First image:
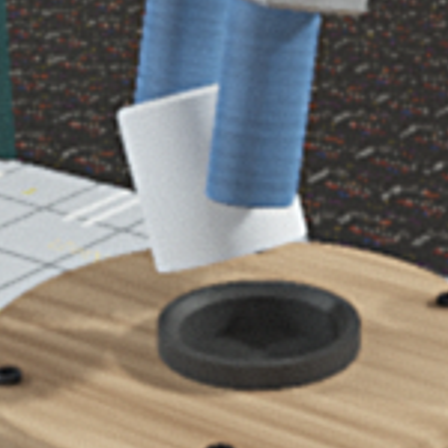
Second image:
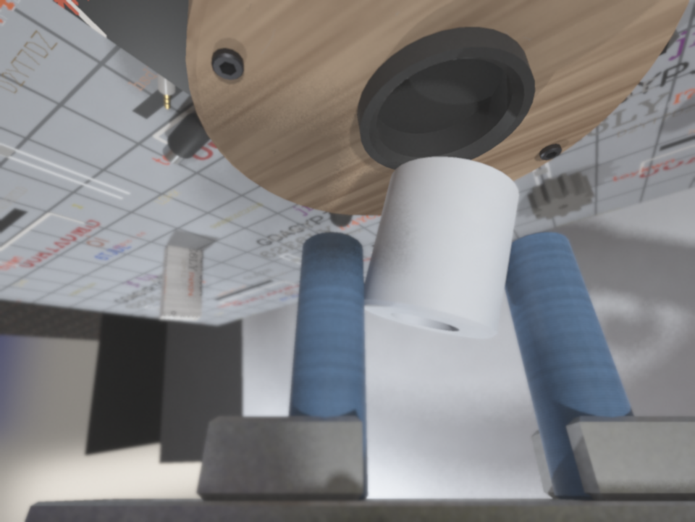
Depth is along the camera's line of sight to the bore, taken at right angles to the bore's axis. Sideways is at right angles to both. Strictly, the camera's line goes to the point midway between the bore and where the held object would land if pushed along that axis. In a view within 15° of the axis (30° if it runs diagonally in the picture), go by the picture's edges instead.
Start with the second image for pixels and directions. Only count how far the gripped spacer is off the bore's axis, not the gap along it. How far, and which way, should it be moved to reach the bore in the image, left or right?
2.0 mm right
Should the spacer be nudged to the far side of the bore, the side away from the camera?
No
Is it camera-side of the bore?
No.
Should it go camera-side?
Yes.
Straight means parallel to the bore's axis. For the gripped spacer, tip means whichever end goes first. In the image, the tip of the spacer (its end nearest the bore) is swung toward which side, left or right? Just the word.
right
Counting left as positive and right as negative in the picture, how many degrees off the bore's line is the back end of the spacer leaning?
22°
